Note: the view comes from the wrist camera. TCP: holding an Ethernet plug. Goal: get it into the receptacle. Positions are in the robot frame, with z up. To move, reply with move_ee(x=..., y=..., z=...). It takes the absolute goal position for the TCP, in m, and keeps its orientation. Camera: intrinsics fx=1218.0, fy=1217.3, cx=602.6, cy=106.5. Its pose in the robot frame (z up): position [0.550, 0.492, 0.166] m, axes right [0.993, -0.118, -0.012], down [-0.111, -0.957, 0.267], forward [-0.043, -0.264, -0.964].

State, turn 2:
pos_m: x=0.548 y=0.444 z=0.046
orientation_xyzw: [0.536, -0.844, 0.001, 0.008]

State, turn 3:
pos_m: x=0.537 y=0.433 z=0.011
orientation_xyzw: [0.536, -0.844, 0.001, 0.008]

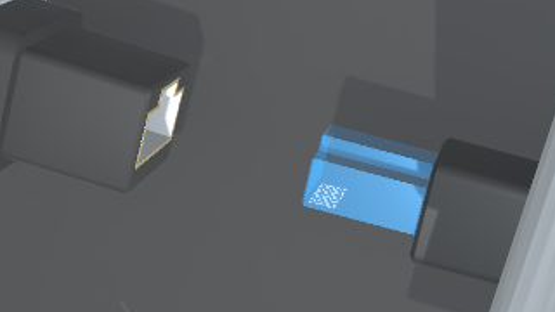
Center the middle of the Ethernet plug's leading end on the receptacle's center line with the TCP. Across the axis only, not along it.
move_ee(x=0.537, y=0.432, z=0.011)
